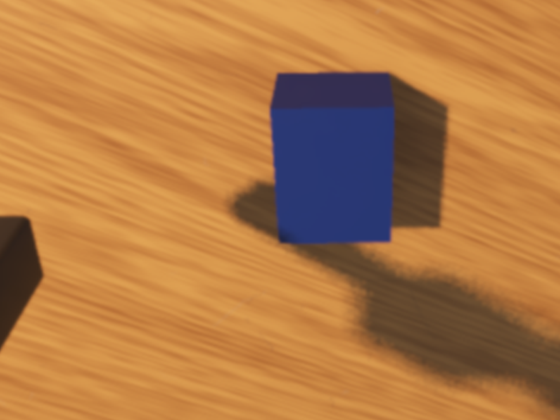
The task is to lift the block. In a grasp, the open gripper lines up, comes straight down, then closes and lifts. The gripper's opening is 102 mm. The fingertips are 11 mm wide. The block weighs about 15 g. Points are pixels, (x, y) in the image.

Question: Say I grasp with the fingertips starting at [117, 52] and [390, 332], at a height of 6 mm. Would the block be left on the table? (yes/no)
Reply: yes
